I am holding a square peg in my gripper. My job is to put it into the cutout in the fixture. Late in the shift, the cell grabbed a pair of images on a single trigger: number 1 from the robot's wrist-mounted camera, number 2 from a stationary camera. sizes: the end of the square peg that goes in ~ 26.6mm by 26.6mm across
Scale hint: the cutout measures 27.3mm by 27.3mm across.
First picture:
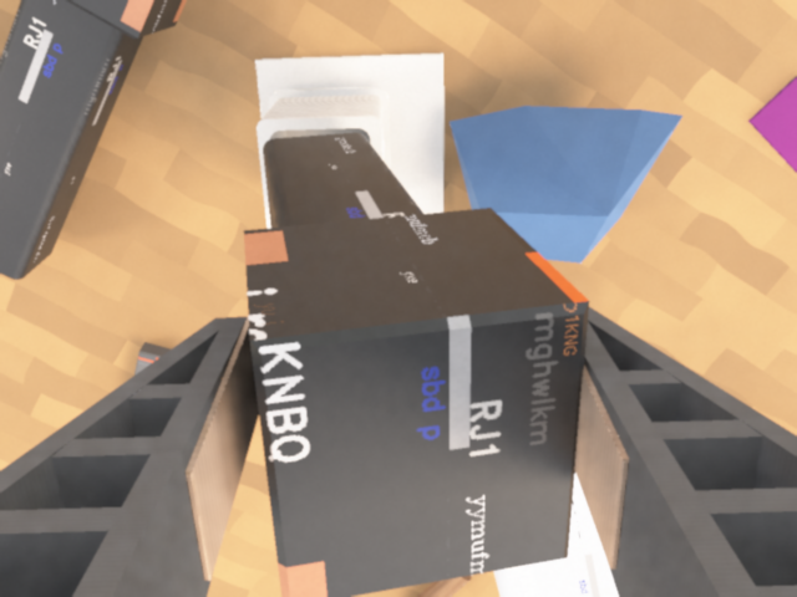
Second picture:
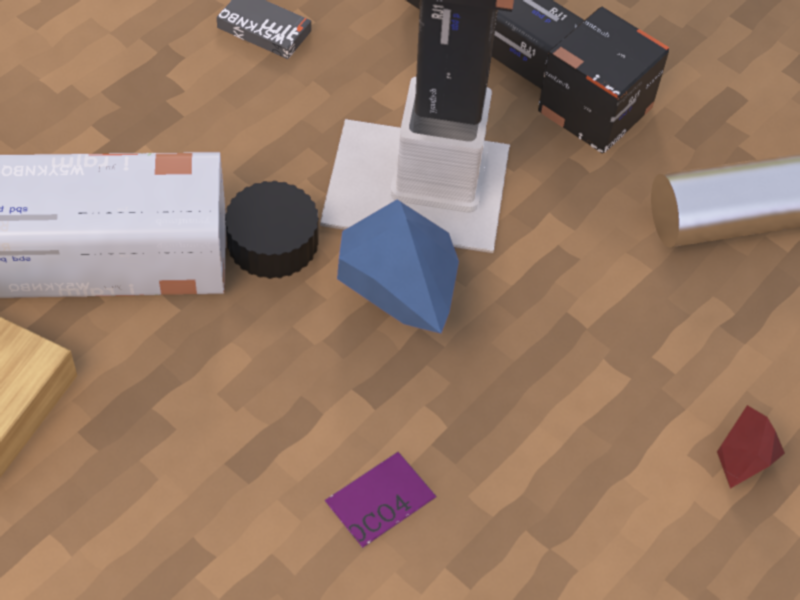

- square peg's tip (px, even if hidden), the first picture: (318, 185)
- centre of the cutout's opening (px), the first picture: (322, 178)
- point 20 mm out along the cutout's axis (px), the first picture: (315, 200)
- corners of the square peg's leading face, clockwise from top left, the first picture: (264, 141), (363, 134), (368, 227), (274, 235)
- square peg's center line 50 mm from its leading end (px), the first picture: (344, 252)
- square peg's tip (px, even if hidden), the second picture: (451, 92)
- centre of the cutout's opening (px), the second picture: (446, 112)
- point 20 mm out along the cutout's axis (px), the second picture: (450, 77)
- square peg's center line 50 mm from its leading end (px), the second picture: (458, 19)
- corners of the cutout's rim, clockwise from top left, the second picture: (417, 82), (484, 92), (475, 142), (407, 132)
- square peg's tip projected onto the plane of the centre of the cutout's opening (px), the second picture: (449, 112)
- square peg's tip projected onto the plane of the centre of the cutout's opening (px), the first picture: (322, 174)
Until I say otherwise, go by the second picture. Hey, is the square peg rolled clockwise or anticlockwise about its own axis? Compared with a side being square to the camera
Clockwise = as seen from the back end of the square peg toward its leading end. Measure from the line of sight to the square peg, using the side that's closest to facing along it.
clockwise
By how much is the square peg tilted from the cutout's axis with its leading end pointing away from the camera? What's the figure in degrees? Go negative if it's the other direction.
11
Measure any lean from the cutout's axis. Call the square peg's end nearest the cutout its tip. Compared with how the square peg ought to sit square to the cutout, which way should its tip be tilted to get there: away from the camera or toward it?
Toward it
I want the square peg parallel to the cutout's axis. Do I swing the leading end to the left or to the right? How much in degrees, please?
left, 1°
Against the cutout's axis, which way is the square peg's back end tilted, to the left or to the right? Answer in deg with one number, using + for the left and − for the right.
1
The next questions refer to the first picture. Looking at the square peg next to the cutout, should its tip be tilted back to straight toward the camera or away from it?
Its tip should be tilted back toward the camera.
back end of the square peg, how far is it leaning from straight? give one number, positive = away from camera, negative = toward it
-4°
